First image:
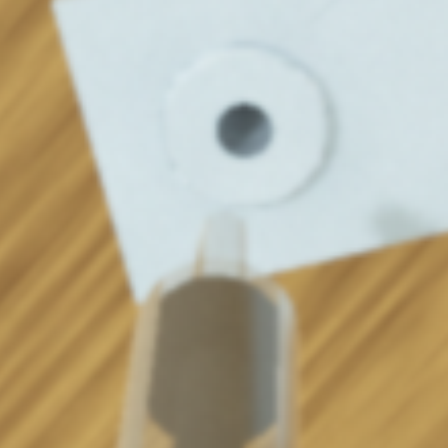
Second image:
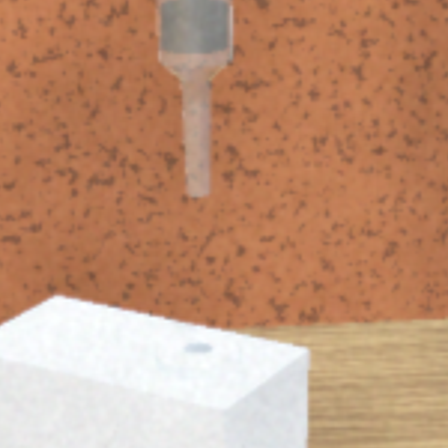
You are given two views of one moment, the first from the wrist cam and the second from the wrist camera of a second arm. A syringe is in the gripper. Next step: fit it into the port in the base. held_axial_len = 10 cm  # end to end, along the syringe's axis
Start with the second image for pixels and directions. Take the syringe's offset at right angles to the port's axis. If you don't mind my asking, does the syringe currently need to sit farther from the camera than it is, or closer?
farther
